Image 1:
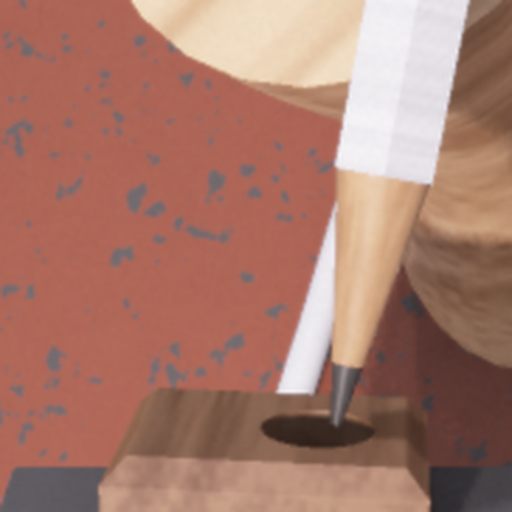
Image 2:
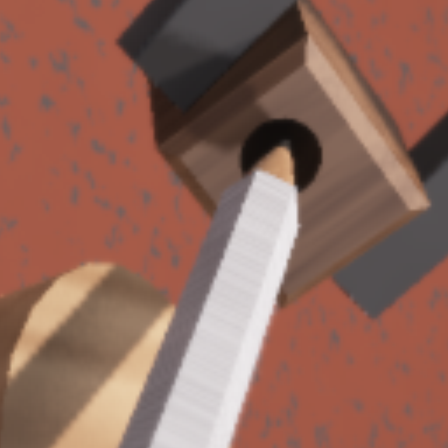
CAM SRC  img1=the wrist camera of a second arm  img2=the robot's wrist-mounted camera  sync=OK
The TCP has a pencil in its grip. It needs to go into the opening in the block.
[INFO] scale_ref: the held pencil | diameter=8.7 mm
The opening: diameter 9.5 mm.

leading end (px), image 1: x=336, y=424
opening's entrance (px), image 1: x=318, y=428
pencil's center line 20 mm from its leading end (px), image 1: x=383, y=176
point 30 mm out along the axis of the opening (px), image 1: x=329, y=50
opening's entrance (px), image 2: x=280, y=158
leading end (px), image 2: x=285, y=143
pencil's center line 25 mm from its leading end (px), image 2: x=254, y=226
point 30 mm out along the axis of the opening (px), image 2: x=308, y=267
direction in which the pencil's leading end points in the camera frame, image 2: [0.19, -0.57, 0.80]
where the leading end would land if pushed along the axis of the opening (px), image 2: x=284, y=140
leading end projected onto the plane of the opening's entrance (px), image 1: x=335, y=435
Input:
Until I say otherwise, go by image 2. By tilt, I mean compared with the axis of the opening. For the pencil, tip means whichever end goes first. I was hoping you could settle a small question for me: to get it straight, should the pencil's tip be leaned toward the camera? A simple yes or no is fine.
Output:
Yes
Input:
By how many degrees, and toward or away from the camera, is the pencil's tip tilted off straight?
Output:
4.5 degrees, away from the camera.
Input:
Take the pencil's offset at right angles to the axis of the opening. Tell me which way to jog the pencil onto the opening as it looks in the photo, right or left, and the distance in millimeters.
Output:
Left, 0.9 millimeters
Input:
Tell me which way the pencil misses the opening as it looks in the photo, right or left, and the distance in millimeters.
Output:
Right, 0.9 millimeters
